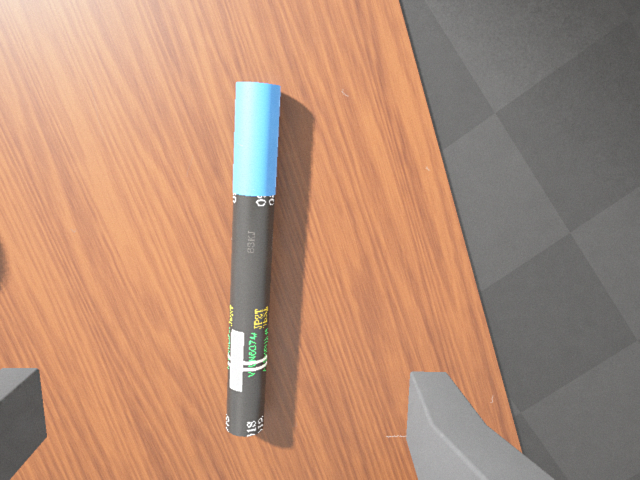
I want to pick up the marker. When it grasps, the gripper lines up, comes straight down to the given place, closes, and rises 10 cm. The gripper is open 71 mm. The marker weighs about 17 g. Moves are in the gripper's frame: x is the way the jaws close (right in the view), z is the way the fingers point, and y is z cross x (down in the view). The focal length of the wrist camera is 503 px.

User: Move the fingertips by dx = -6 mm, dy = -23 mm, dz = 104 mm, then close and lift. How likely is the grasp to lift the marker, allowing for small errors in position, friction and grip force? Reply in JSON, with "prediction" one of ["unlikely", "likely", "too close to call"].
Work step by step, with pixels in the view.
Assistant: Open fingertips: (164, 204) and (347, 206)
Their height above the table: 8 mm
Way in: clear.
The fingers overlap it by 9 mm from their tips.
Width at the pads: 16 mm
Once gripped, the pads press on it head-on.
Weight: about 17 g
Center of mass: (251, 267), 26 mm horizontally from the middle of where it's gripped
The pads can hold that.
Answer: {"prediction": "likely"}

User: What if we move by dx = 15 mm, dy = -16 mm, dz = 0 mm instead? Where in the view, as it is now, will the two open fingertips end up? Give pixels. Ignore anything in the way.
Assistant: (113, 328) and (489, 332)
